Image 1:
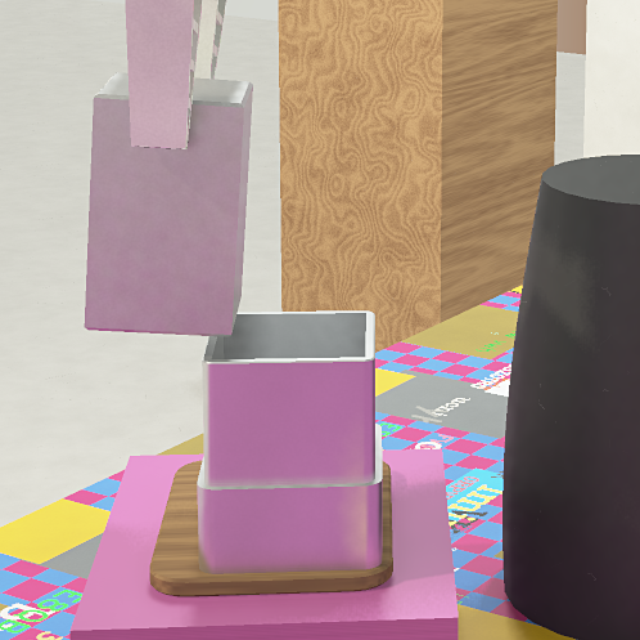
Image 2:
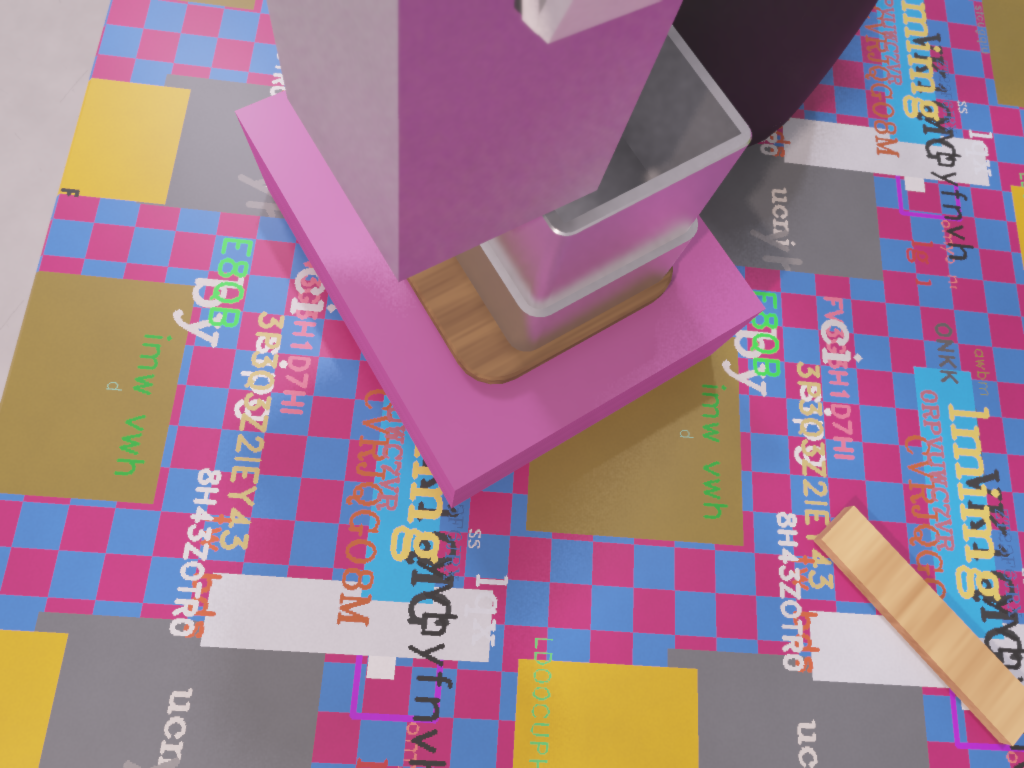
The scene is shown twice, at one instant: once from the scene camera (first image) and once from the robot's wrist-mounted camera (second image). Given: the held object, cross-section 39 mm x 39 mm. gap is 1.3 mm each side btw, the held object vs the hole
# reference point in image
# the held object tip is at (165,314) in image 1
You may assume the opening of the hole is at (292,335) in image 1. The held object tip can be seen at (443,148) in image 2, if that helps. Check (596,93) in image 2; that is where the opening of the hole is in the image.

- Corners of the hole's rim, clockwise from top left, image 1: (223,314), (366,312), (365,357), (211,359)
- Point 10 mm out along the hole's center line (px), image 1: (291,301)
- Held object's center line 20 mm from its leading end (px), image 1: (169,245)
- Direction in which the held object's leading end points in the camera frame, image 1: [-0.09, 0.98, 0.18]
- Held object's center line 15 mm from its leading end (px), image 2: (449,86)
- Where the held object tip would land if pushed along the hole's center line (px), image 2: (443,170)
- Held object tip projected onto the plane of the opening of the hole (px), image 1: (166,338)

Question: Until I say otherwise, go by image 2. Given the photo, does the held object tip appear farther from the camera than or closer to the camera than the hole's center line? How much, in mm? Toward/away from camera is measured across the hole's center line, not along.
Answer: 23.6 mm closer

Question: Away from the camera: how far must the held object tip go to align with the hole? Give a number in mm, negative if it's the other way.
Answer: 23.6

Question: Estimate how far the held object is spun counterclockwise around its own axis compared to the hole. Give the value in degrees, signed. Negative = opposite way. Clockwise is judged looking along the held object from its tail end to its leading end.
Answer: 0

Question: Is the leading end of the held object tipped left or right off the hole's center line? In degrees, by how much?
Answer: 2° left

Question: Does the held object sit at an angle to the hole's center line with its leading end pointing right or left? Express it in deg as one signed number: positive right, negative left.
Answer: -2

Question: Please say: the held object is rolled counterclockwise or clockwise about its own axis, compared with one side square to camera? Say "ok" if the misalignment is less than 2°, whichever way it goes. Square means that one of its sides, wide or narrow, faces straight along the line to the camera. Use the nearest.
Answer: Counterclockwise

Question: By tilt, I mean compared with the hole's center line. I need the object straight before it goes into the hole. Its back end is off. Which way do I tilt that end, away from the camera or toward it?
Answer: Toward the camera.

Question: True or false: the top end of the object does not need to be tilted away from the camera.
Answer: True

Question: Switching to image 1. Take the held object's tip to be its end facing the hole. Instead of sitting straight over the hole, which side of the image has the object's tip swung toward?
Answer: Left

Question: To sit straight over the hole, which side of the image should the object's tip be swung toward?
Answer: Right
